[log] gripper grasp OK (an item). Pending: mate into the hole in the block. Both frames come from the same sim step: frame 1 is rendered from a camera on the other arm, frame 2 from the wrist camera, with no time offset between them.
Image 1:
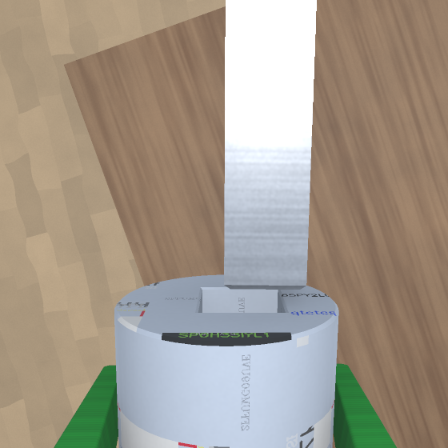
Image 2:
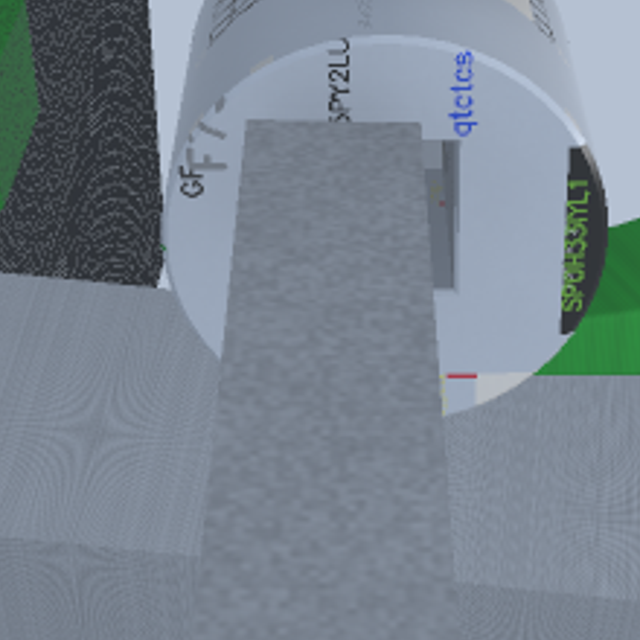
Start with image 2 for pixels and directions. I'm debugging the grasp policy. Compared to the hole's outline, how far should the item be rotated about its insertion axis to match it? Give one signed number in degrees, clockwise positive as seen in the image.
-1.8°
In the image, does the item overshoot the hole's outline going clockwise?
Yes.
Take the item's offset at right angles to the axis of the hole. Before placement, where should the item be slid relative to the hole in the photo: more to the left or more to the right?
It should be slid more to the right.
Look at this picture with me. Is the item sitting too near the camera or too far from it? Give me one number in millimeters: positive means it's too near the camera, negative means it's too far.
+5 mm
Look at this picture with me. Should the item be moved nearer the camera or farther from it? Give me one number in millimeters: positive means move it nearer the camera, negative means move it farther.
-5 mm
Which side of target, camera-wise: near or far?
Near.
